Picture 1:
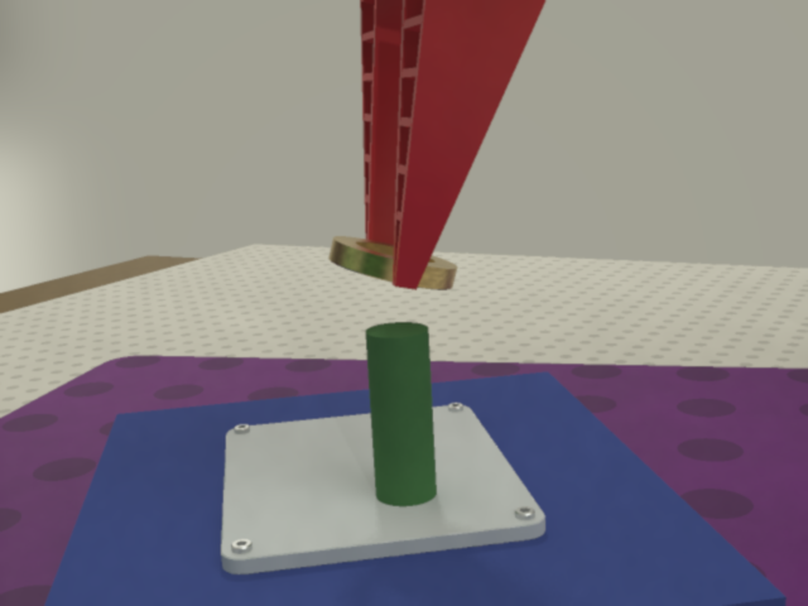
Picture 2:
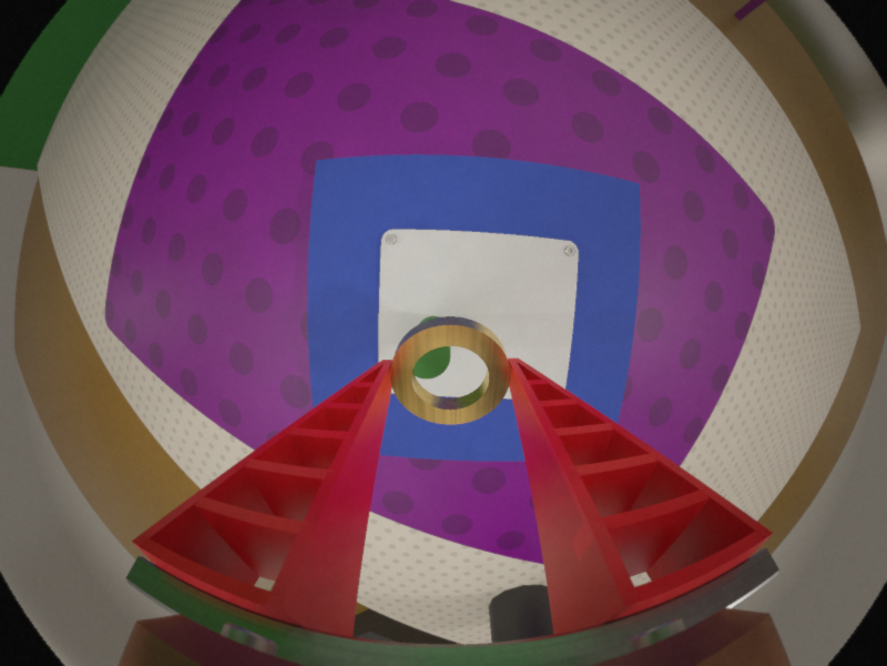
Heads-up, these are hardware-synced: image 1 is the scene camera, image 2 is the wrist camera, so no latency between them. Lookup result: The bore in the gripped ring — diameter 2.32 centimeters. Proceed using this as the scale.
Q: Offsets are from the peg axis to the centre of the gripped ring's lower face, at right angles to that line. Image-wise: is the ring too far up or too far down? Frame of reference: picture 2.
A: Too far down
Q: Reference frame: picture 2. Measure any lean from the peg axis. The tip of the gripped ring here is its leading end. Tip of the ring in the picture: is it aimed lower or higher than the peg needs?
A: higher
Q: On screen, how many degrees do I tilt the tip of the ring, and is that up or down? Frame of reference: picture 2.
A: 16.8°, down
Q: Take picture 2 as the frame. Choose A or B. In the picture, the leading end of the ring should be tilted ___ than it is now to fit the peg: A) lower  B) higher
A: A
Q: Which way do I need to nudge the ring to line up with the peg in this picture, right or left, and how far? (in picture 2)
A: Left, 8.8 mm
